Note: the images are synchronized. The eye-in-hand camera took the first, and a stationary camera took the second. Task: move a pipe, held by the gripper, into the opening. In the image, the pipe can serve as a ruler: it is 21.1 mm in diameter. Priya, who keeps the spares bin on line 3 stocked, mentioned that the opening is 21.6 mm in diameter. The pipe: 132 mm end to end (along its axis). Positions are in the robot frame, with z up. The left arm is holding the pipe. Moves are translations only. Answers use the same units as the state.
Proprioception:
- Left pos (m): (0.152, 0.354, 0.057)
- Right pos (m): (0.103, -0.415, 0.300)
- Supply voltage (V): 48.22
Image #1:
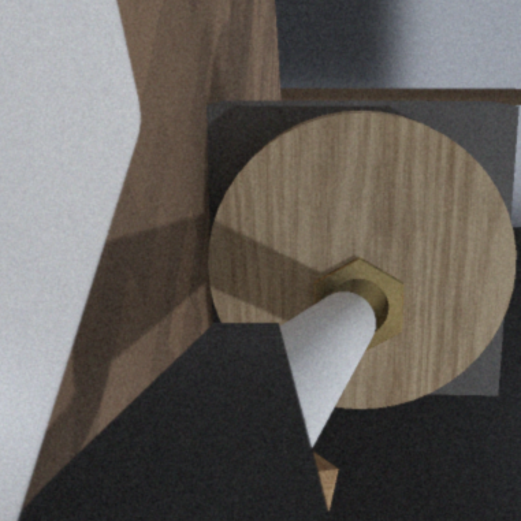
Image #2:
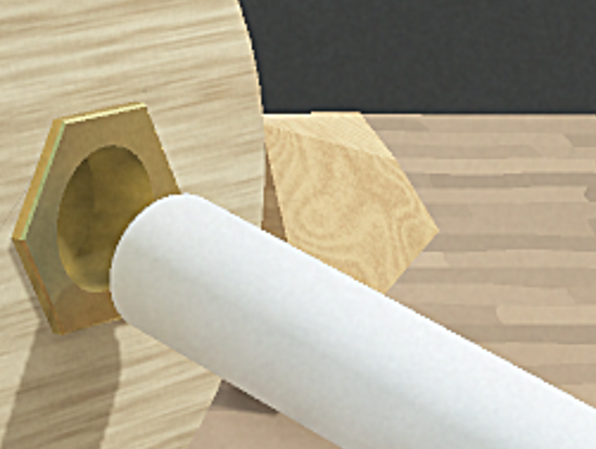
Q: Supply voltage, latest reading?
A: 48.22 V

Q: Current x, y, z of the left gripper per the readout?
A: (0.152, 0.354, 0.057)
